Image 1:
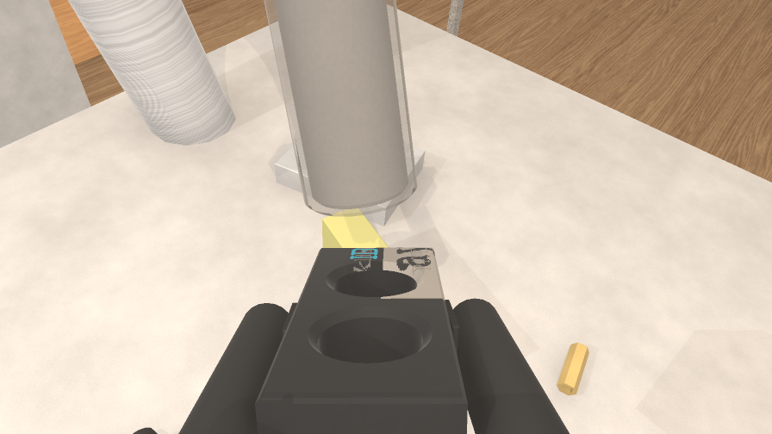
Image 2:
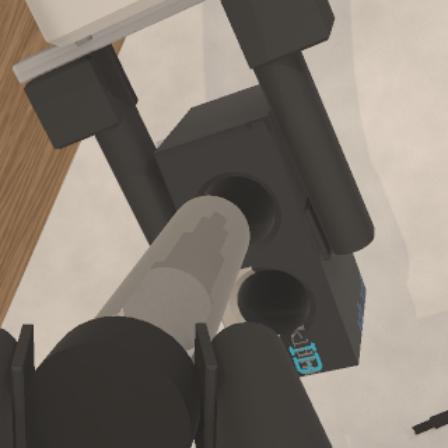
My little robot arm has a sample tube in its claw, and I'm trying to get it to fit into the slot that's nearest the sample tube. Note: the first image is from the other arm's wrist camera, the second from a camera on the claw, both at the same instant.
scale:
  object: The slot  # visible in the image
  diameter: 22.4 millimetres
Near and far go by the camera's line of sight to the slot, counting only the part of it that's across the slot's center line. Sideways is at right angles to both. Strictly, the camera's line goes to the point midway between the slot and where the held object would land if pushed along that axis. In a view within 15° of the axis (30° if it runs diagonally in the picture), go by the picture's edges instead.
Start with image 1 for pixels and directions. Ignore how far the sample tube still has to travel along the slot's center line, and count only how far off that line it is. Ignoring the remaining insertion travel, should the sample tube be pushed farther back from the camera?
Yes.
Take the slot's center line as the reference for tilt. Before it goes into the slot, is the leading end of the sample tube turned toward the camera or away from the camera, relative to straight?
away
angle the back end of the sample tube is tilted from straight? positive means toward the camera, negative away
+6.8°
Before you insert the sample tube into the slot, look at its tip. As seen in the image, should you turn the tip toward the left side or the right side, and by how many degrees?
The left side, 7.2 degrees
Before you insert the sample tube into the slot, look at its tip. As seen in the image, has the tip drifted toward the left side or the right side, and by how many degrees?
The right side, 7.2 degrees
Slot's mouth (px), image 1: [370, 331]
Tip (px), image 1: [361, 196]
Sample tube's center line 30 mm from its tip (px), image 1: [334, 28]
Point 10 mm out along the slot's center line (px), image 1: [369, 287]
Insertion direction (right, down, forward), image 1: [0.01, 0.97, 0.26]
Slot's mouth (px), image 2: [236, 214]
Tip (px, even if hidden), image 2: [210, 233]
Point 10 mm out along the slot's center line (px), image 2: [230, 226]
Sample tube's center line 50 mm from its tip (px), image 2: [178, 290]
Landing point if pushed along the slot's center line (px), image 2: [230, 193]
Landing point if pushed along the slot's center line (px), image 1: [365, 346]
